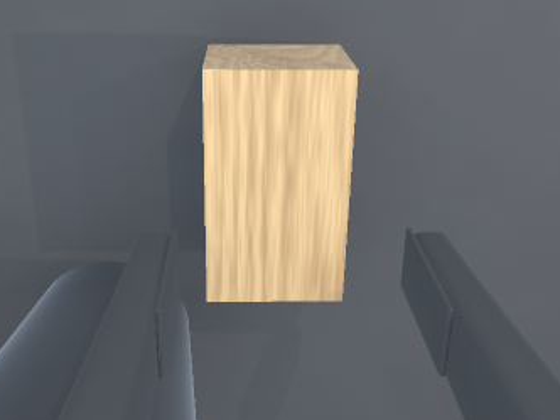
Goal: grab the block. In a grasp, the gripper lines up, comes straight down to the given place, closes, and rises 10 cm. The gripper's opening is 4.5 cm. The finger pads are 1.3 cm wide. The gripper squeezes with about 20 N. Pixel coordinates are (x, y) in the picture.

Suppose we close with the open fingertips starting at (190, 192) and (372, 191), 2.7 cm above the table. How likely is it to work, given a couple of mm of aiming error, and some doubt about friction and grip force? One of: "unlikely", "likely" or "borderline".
borderline
